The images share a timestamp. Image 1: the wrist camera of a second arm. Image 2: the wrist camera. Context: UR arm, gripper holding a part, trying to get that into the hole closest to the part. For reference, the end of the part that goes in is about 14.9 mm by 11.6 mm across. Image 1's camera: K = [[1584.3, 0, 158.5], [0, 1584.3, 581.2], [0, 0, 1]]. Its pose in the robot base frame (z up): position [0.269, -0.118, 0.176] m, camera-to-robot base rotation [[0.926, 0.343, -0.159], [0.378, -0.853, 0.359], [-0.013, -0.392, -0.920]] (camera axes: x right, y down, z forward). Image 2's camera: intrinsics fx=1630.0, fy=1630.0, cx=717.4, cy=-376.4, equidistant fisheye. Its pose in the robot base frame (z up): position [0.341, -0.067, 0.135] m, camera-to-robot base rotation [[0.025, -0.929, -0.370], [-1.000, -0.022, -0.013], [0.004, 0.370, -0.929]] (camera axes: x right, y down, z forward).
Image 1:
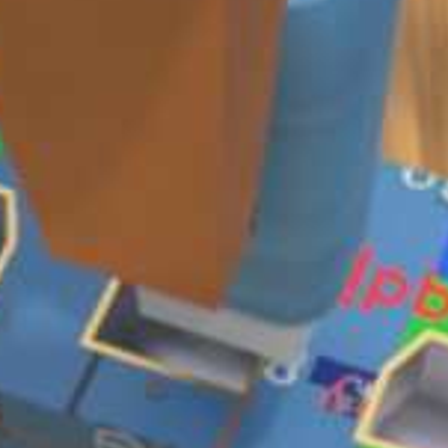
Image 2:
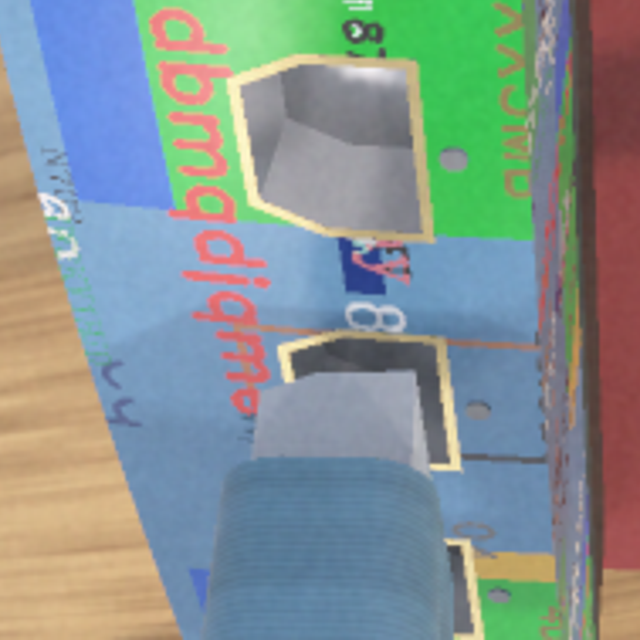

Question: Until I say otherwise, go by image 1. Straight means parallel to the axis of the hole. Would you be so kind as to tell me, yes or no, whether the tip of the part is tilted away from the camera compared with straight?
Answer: Yes
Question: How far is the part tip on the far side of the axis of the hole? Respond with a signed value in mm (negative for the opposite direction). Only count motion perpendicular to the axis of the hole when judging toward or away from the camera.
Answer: -2
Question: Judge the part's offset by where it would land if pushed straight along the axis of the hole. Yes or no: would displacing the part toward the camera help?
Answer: No
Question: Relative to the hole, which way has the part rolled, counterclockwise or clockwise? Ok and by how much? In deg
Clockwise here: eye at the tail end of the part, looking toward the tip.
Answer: 0 deg
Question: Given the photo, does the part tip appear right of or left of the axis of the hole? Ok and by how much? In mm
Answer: 5 mm right
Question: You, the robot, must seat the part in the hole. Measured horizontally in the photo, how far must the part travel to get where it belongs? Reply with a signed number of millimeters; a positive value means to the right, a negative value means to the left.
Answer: -5 mm
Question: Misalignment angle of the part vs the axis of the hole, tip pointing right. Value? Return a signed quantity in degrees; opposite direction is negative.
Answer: 2
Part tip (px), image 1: x=242, y=285
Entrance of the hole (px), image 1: x=190, y=315
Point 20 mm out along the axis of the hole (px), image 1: x=192, y=182
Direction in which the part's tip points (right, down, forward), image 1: [0.05, 0.30, 0.95]
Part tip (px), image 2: x=347, y=434
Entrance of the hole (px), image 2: x=369, y=401
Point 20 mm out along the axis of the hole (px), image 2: x=328, y=600
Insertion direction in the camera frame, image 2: [0.00, -0.37, 0.93]
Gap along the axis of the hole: 8 mm
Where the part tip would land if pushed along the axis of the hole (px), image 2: x=364, y=360
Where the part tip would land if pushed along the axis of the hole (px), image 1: x=239, y=332
